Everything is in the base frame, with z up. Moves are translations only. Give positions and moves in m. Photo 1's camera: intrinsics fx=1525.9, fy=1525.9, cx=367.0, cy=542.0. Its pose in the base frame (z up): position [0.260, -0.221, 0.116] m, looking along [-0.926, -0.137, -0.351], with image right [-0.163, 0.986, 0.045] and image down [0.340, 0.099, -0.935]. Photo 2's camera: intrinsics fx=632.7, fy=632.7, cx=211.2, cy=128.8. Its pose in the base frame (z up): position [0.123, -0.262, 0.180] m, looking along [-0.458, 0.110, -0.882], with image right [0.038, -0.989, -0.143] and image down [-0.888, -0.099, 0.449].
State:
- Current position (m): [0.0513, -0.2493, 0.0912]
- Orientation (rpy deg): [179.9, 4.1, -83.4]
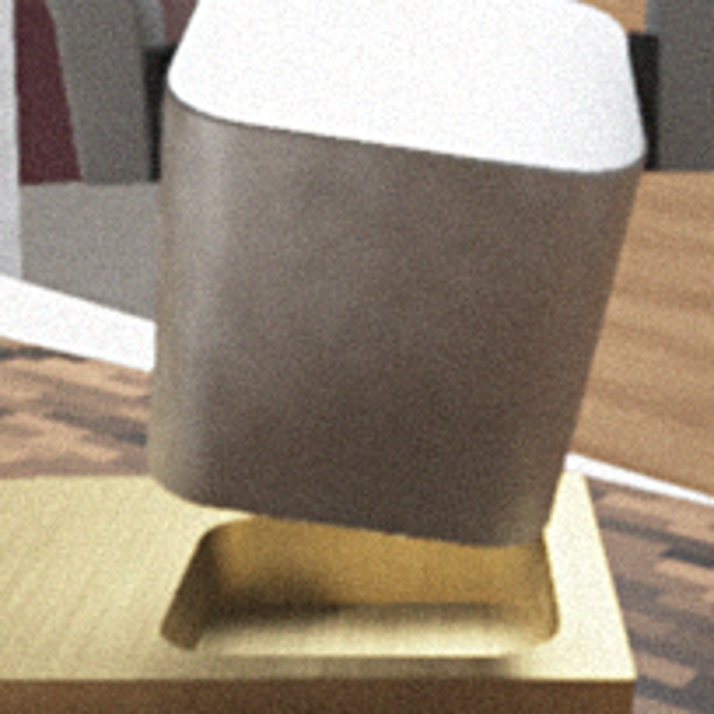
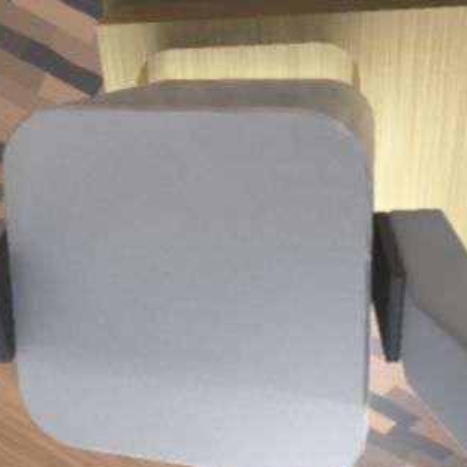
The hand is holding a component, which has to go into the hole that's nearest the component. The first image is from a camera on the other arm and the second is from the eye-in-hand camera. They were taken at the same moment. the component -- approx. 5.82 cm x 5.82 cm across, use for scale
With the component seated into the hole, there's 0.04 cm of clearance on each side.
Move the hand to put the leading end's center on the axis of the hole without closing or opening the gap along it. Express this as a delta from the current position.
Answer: [0.0000, 0.0002, 0.0000]
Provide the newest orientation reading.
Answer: [179.9, 4.1, -83.4]
